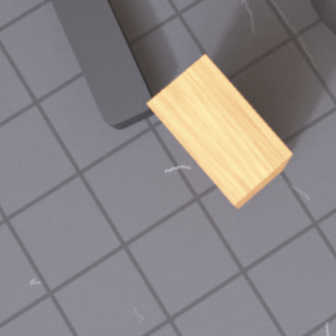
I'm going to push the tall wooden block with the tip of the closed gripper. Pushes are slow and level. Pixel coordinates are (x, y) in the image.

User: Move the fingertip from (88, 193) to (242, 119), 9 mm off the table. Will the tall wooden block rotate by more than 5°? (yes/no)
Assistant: yes
